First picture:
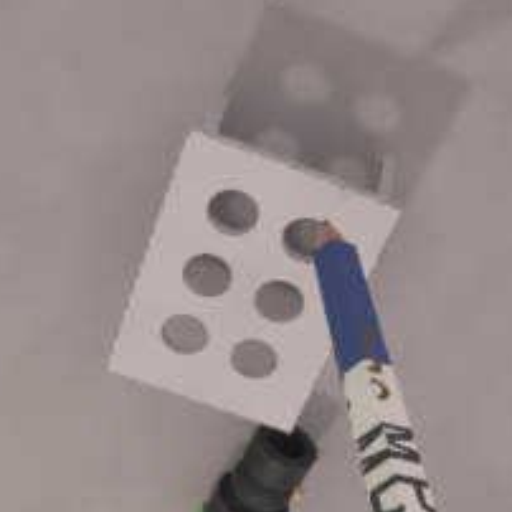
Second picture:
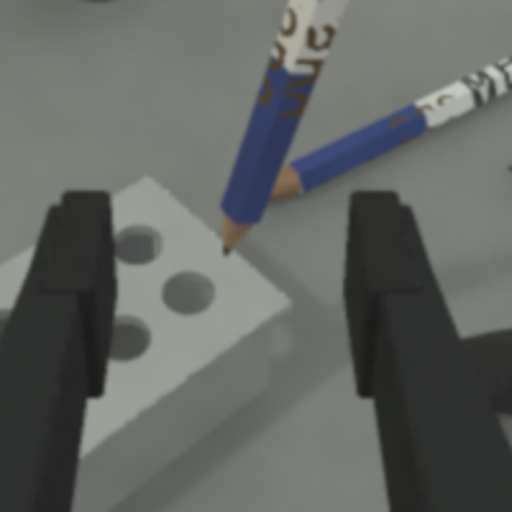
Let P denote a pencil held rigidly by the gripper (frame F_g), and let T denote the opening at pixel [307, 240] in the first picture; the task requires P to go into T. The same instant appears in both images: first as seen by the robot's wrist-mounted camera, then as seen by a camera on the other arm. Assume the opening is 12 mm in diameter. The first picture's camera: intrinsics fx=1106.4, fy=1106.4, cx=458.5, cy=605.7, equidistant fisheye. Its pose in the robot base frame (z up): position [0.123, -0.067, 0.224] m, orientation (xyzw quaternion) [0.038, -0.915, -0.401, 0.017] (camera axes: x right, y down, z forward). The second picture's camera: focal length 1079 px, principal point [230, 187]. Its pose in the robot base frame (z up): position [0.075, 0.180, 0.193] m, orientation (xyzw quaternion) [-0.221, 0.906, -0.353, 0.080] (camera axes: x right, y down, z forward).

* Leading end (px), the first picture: [325, 221]
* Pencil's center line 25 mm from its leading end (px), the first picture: [339, 276]
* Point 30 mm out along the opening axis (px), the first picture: [291, 310]
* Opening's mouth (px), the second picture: [188, 292]
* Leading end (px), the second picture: [225, 254]
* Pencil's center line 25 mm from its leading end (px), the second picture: [250, 185]
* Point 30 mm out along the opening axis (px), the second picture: [185, 202]
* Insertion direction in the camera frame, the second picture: [-0.01, 0.67, 0.74]
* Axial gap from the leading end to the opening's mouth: 6 mm
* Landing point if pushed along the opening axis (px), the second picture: [225, 272]
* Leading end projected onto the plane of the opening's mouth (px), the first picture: [328, 207]

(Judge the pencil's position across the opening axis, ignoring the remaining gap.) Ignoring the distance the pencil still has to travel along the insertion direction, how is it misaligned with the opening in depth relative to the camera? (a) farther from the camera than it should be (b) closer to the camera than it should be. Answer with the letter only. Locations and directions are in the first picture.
b

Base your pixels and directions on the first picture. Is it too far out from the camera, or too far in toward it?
Too far in toward the camera, 9 mm.

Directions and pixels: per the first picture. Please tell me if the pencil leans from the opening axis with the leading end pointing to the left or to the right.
Left

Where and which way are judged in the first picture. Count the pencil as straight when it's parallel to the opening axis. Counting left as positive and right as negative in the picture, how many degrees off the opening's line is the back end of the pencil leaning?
-11.8°

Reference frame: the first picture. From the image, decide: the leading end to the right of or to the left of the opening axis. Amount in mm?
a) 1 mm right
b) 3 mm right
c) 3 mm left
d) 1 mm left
b

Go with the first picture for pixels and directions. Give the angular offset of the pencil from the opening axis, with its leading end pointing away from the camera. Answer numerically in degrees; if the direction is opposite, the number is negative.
3.5
